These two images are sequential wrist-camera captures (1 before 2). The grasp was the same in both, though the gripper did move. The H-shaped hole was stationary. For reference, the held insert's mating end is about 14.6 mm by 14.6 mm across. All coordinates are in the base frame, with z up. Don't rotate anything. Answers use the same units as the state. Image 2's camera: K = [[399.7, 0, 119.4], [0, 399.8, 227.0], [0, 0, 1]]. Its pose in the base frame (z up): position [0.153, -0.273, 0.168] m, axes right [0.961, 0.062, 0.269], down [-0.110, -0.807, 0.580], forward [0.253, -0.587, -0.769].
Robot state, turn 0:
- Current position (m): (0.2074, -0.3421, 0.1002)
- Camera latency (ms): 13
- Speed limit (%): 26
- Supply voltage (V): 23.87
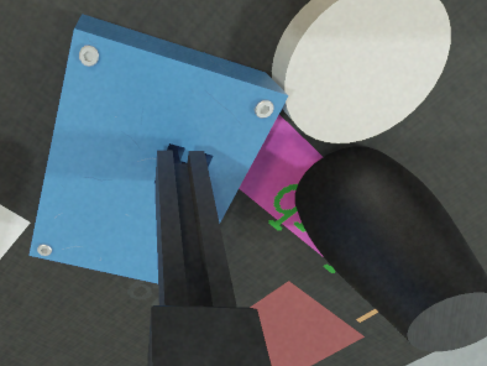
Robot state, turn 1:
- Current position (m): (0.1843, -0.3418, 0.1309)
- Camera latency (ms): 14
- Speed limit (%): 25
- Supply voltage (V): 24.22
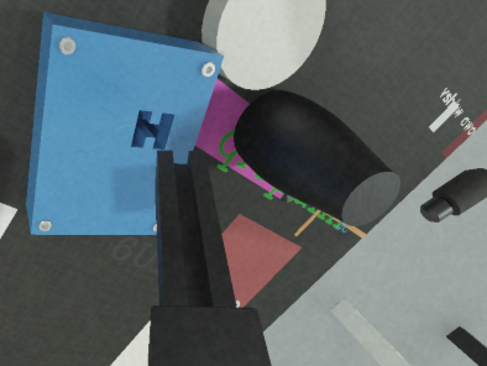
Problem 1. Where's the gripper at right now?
(0.1843, -0.3418, 0.1309)
